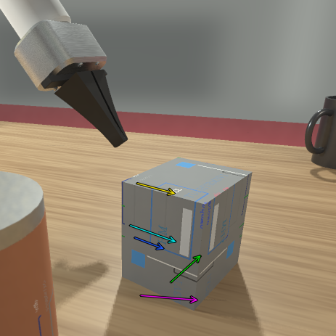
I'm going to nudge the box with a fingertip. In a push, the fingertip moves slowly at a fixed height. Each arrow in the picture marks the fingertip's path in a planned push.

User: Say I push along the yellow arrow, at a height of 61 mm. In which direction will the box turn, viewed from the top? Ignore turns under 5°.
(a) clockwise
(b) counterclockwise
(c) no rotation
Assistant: a
